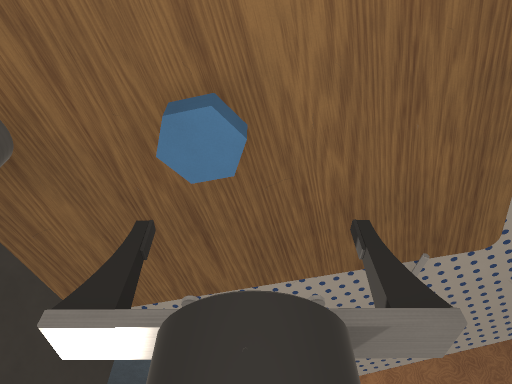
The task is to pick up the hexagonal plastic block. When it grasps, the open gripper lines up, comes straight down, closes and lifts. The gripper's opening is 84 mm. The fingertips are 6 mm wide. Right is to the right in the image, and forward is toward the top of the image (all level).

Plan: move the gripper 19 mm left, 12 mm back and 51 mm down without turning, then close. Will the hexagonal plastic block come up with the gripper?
No.

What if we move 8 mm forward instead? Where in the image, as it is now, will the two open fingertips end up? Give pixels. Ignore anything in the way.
(151, 210) and (354, 209)

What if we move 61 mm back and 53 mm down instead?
(189, 233) and (317, 233)

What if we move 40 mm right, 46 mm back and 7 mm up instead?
(249, 300) and (417, 299)

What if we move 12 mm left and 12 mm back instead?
(133, 243) and (320, 242)

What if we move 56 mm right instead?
(285, 223) and (481, 223)

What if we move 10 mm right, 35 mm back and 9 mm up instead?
(185, 291) and (363, 290)

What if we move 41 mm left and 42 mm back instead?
(88, 284) and (255, 283)

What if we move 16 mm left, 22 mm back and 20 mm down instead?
(140, 228) and (304, 228)
